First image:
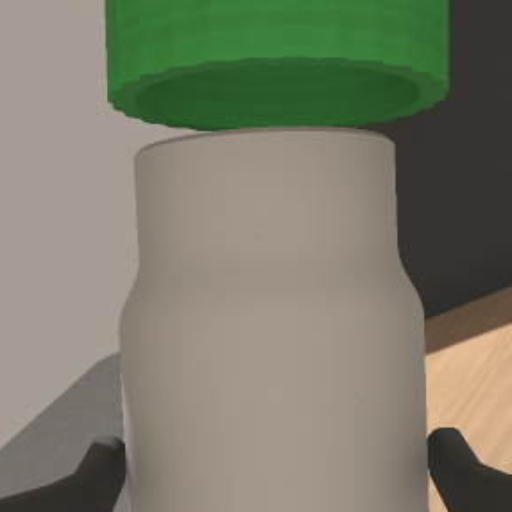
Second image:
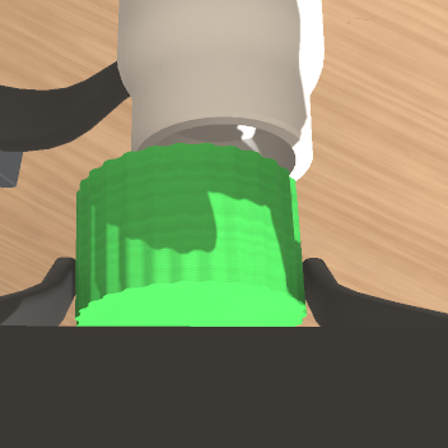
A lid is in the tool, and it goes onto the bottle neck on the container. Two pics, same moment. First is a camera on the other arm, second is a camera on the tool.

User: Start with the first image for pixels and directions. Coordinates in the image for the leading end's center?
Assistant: [277, 100]

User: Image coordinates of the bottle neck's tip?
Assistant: [263, 148]

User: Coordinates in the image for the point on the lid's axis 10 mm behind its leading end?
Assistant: [275, 8]

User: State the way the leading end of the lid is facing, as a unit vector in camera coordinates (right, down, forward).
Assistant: [0.02, 1.00, 0.09]

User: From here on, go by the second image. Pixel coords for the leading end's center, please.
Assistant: [186, 197]

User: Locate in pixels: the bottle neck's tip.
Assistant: [221, 163]

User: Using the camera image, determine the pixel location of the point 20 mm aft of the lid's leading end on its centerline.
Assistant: [190, 306]

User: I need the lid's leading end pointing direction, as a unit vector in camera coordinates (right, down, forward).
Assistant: [-0.03, -0.95, 0.33]

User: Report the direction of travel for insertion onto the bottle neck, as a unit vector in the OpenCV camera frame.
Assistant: [0.01, -0.94, 0.34]

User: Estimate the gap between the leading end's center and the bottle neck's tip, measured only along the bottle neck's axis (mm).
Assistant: 4.1 mm

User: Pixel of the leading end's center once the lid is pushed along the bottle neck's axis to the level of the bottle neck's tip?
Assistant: [186, 176]

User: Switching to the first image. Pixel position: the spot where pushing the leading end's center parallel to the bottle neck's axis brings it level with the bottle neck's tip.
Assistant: [278, 137]

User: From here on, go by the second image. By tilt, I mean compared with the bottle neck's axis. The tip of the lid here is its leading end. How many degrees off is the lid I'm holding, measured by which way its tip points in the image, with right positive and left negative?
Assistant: -2°

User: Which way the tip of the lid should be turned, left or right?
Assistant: It should be turned to the right.

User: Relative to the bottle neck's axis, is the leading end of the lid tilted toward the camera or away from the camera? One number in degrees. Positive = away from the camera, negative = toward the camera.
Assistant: -1

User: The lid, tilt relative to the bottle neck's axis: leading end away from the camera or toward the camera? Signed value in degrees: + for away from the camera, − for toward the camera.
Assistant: -1

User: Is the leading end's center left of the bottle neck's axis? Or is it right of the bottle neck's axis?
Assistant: Left

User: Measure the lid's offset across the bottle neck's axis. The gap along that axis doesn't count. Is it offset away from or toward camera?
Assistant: Away

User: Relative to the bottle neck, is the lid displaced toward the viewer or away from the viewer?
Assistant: Away from the viewer
